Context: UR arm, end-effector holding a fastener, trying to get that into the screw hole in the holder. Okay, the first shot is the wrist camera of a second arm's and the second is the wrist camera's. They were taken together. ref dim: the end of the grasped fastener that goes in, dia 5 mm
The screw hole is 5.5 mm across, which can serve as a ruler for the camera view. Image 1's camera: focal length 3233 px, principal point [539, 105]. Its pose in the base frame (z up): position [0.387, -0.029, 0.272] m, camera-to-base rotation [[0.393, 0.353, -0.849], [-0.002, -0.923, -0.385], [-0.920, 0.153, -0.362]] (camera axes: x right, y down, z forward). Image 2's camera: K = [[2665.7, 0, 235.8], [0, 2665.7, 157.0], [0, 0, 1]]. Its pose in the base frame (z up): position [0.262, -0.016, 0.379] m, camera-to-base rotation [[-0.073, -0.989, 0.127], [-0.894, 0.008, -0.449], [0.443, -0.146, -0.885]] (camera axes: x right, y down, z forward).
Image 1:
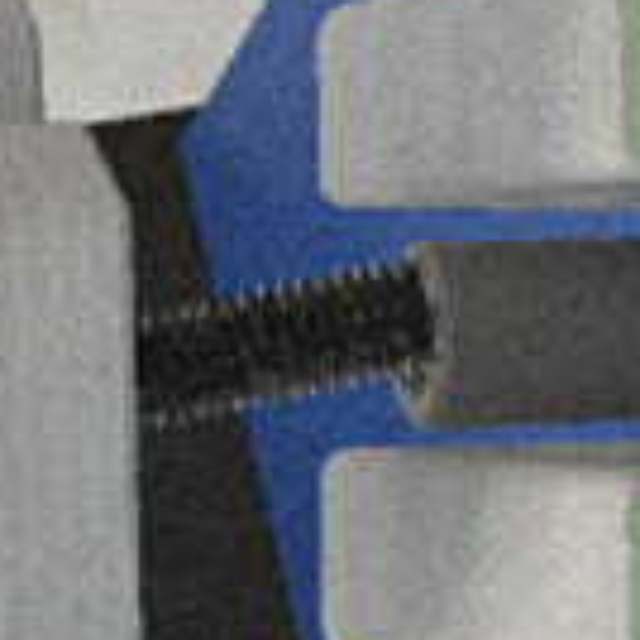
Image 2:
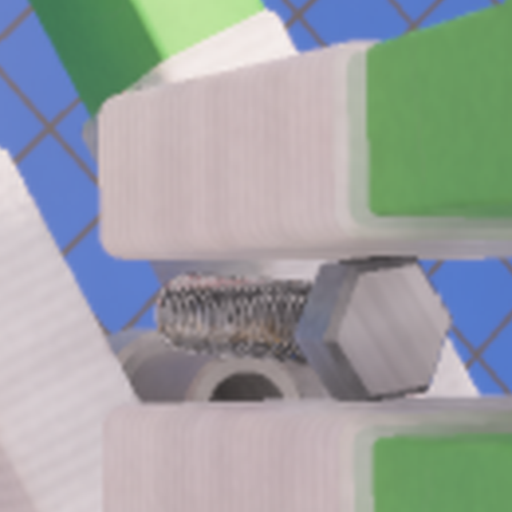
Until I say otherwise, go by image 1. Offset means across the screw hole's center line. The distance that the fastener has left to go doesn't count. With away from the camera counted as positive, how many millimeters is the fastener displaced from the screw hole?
-8 mm
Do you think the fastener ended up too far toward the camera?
Yes
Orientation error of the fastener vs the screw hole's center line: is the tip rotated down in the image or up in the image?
up
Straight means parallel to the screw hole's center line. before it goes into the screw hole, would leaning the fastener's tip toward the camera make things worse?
yes
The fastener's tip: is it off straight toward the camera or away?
Toward, by 9°.
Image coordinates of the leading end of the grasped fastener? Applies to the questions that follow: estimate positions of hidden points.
[430, 310]
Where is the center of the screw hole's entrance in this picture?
[413, 335]
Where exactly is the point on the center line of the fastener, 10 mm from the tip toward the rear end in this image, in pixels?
[194, 360]
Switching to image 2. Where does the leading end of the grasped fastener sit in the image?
[186, 312]
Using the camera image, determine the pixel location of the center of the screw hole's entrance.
[246, 414]
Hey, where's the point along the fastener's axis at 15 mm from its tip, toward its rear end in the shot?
[321, 323]
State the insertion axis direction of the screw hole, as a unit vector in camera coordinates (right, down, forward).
[-0.33, 0.07, 0.94]
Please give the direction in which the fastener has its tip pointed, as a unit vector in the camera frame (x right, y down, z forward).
[-0.53, 0.00, 0.85]
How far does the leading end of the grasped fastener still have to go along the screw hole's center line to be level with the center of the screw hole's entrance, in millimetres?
2 mm
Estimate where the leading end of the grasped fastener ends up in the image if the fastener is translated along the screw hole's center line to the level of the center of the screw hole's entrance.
[178, 312]
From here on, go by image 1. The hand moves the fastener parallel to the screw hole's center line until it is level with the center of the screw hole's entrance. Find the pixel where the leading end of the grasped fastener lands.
[469, 309]
